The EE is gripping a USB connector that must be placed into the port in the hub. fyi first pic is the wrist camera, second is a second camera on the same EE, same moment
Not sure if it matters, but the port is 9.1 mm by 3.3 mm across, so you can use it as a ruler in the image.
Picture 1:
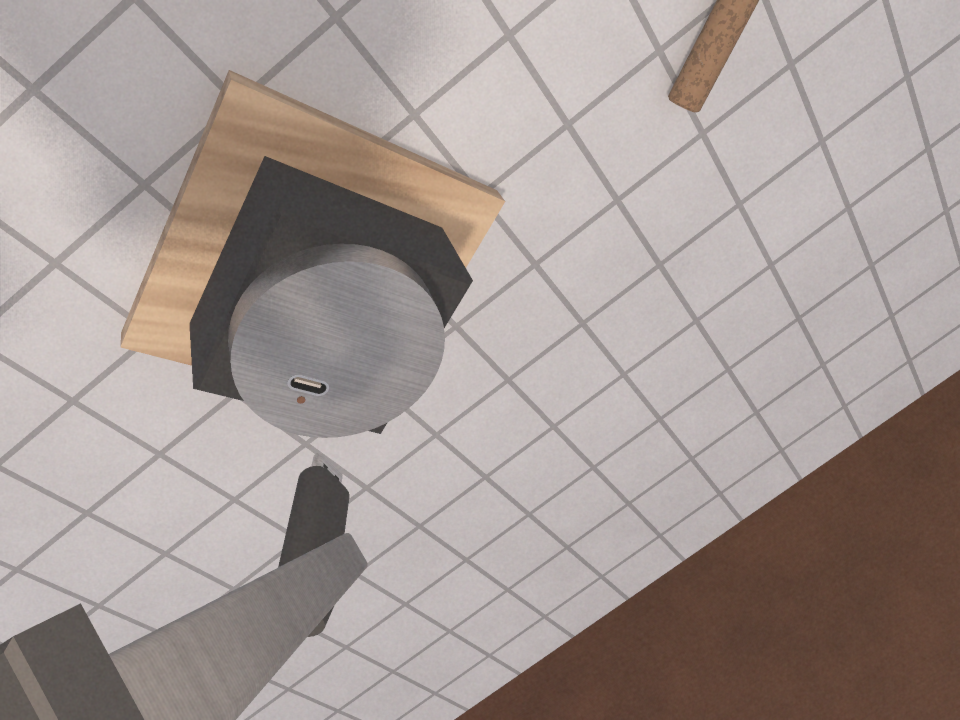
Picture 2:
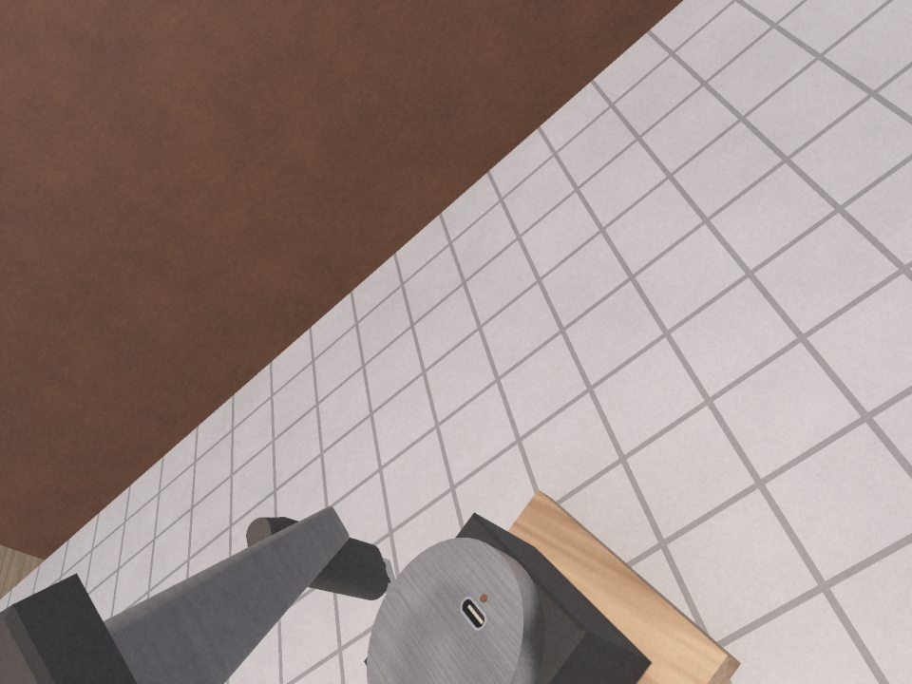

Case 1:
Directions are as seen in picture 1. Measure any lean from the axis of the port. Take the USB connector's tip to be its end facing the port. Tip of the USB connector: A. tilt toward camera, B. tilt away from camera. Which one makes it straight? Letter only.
A

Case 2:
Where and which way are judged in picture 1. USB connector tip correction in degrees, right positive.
-14

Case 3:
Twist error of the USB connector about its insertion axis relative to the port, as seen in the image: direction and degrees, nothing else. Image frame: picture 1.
clockwise 25°
